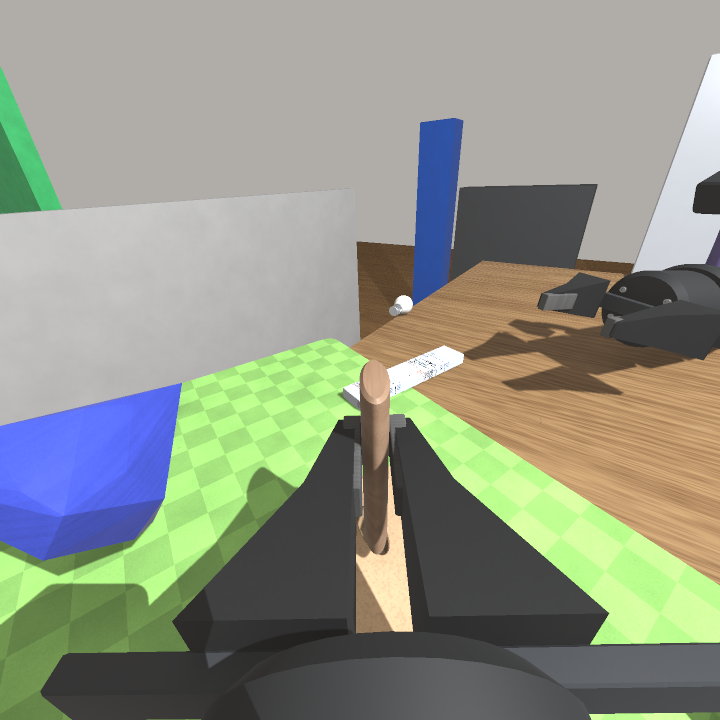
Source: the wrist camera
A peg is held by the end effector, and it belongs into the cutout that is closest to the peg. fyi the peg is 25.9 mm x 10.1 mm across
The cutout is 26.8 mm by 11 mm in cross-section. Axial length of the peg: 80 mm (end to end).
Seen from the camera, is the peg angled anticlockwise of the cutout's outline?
No
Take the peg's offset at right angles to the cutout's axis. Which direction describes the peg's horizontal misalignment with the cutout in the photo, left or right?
Right
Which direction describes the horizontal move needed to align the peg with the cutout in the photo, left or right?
Left
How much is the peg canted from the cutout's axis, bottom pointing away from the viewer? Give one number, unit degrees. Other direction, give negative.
1
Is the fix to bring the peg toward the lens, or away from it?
Away from the lens, 5.2 mm.
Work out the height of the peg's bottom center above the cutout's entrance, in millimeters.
8.5
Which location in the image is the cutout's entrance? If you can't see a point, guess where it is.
[371, 527]
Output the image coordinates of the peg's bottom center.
[375, 526]
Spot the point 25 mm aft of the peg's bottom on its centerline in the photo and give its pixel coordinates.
[375, 489]
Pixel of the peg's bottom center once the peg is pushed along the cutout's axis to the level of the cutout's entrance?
[375, 538]
